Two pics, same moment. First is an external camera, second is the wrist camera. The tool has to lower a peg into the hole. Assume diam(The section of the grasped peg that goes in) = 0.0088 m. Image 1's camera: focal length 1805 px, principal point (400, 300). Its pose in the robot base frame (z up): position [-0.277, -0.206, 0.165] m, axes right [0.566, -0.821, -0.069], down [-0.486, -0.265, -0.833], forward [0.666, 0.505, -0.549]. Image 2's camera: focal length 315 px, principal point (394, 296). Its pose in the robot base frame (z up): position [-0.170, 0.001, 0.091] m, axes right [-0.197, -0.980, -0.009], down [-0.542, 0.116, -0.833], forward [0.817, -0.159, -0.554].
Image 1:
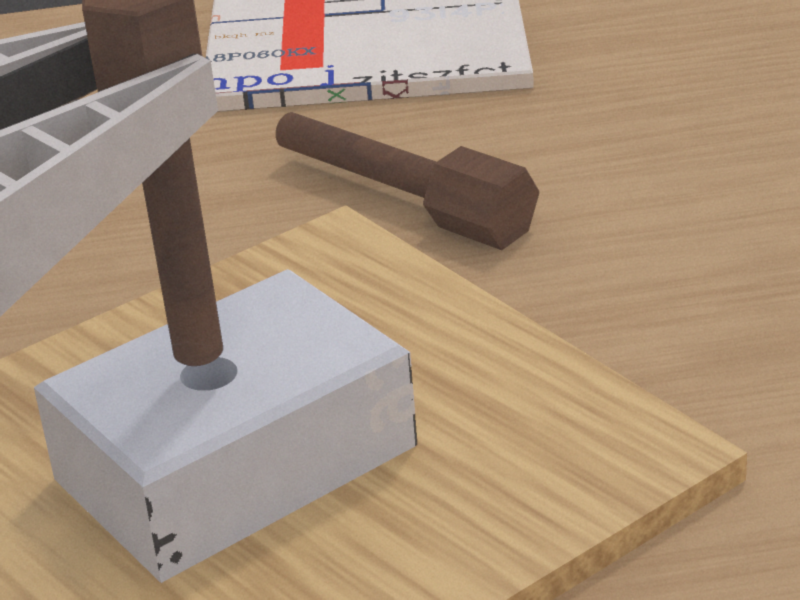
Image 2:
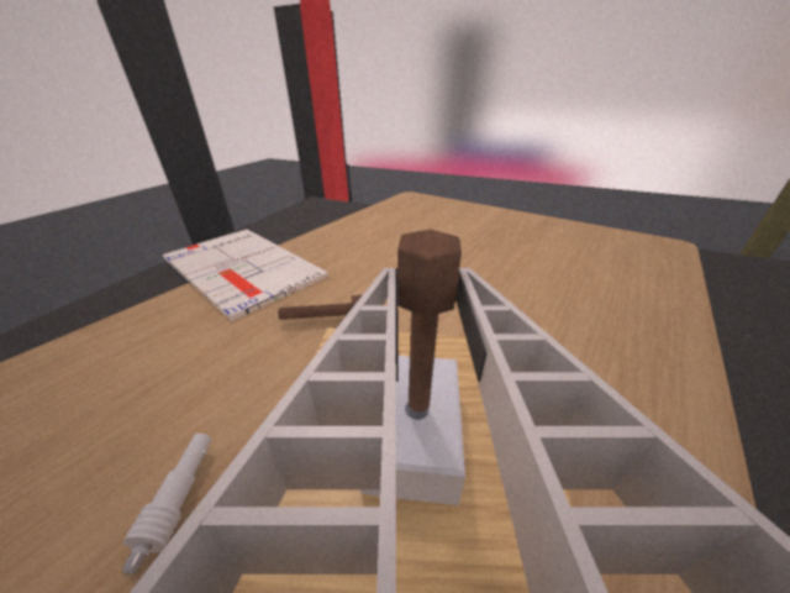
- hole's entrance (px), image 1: (208, 373)
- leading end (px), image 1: (198, 352)
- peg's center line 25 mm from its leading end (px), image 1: (177, 230)
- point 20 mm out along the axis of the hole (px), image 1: (193, 277)
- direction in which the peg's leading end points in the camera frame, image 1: [0.07, 0.82, 0.56]
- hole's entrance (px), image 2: (417, 408)
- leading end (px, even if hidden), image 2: (418, 403)
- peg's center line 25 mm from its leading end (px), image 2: (421, 358)
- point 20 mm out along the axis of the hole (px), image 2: (418, 374)
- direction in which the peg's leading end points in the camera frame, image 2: [0.00, 0.82, 0.57]
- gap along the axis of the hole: 6 mm
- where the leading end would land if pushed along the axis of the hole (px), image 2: (418, 412)
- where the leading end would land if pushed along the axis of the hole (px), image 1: (202, 378)

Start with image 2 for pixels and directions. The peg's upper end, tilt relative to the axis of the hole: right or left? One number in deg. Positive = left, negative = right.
-1

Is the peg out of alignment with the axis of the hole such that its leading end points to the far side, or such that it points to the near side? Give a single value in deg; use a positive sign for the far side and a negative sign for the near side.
+1

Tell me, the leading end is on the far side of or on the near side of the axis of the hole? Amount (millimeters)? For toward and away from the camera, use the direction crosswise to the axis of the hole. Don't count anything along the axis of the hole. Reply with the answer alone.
2 mm to the near side

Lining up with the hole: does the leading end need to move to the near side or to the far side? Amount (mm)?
2 mm to the far side

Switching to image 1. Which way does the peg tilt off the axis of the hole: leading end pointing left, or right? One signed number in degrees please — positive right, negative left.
+1

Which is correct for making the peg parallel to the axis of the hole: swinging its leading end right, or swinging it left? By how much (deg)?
1° left
